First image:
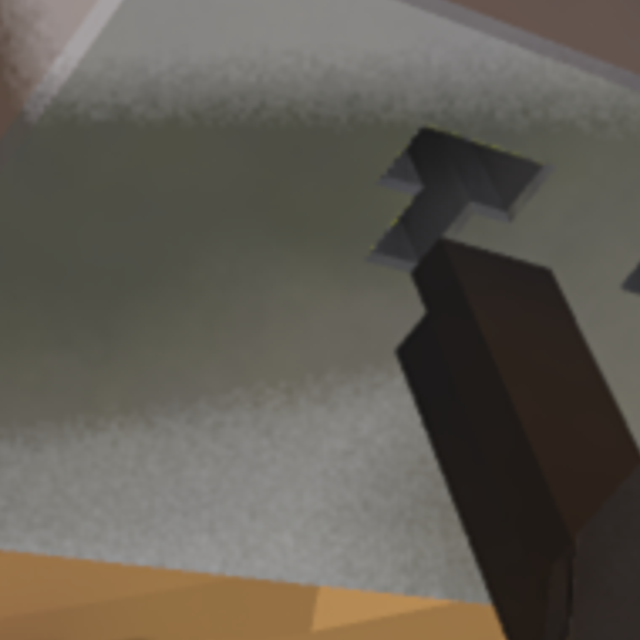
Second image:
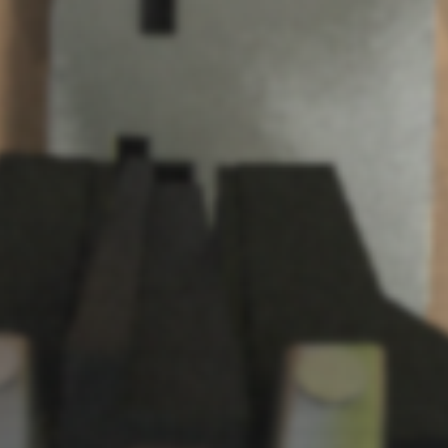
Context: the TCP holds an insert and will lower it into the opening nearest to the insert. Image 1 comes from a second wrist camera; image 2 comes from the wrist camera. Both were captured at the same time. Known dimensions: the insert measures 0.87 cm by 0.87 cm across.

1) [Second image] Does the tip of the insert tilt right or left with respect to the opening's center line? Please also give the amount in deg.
0°
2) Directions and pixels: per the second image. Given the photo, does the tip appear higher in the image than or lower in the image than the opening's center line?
Lower
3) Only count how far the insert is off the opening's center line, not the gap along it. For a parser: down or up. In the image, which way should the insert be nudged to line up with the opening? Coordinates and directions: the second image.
up
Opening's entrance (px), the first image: (442, 207)
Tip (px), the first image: (451, 298)
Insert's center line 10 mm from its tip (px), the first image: (508, 431)
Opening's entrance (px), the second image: (154, 175)
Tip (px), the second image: (164, 193)
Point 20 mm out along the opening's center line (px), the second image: (151, 203)
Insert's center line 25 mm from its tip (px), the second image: (162, 237)
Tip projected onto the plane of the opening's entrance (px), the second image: (164, 185)
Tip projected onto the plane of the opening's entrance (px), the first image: (416, 218)
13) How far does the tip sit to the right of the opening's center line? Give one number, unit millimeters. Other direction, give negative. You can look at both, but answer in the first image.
-1.7
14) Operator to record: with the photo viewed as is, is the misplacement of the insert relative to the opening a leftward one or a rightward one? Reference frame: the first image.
Leftward
